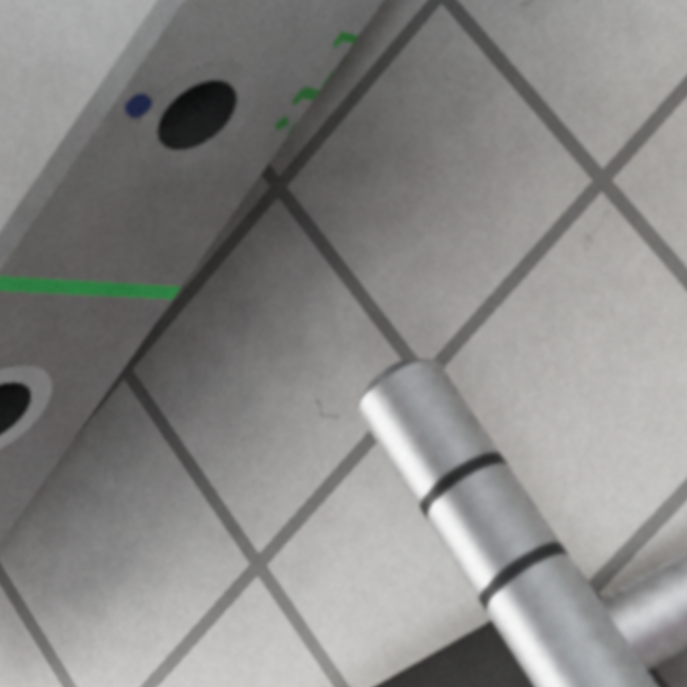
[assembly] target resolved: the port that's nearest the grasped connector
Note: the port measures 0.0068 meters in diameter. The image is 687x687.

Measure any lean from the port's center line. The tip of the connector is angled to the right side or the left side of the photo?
It is angled to the right side.
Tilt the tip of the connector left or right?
Left
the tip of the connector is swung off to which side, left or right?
right
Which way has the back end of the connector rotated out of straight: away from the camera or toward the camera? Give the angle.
Away from the camera, 3°
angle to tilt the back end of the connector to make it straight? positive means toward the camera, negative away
+3°
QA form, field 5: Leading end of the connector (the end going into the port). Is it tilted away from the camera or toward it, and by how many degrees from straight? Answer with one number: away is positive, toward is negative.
-3°
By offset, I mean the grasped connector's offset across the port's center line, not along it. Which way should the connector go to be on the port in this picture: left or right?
right
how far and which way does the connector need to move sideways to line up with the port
2.4 mm right
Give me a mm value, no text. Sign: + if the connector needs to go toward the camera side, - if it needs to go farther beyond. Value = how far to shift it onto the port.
-2.0
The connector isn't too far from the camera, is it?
No, it isn't.
